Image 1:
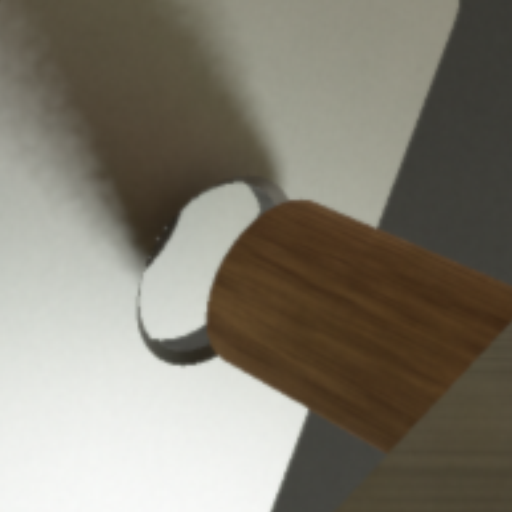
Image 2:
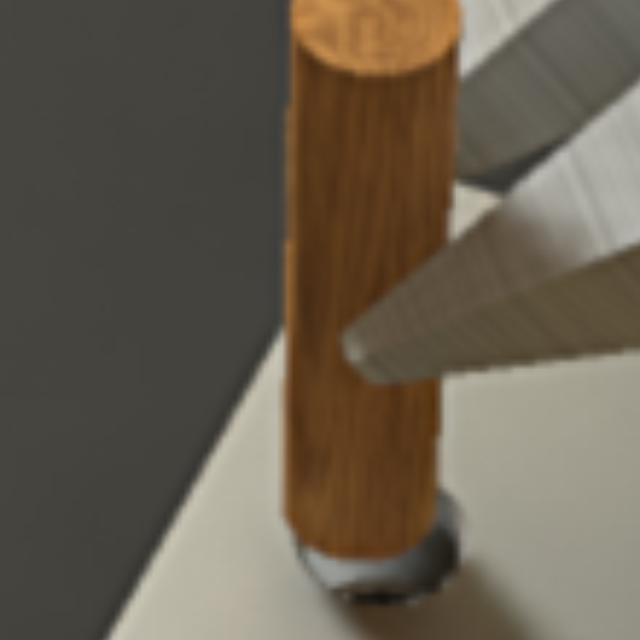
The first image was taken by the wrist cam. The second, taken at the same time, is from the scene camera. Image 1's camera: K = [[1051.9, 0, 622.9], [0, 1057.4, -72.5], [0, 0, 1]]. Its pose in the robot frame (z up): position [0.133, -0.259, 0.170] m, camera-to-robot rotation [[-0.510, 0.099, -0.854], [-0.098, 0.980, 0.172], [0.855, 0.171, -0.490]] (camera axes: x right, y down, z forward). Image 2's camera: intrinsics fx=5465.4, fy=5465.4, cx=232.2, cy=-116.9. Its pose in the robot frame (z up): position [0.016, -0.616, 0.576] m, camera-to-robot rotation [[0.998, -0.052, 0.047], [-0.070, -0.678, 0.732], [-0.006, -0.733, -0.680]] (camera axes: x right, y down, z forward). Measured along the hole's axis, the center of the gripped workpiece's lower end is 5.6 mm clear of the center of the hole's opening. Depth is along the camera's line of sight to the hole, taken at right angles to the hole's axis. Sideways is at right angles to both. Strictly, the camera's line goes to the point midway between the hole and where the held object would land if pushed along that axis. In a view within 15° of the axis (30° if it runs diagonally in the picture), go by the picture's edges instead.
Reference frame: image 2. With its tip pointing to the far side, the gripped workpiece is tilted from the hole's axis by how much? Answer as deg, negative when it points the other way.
0
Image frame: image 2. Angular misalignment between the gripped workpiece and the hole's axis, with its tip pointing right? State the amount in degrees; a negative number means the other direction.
-1
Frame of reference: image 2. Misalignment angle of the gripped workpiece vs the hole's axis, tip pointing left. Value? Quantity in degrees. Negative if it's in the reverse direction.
1
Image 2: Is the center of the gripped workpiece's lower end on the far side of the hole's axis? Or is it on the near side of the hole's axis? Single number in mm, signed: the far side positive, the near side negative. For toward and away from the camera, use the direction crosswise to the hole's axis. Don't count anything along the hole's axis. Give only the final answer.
0.4
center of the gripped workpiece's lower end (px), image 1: (277, 282)
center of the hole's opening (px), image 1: (222, 269)
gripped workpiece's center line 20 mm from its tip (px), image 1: (413, 349)
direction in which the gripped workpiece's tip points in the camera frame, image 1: [-0.85, -0.17, 0.50]
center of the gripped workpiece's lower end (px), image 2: (359, 502)
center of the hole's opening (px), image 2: (382, 536)
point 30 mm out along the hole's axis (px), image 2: (386, 365)
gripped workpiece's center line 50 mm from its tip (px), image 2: (369, 208)
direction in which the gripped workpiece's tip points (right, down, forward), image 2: [-0.01, 0.73, 0.68]
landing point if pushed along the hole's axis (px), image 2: (358, 533)
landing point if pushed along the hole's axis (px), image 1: (242, 265)
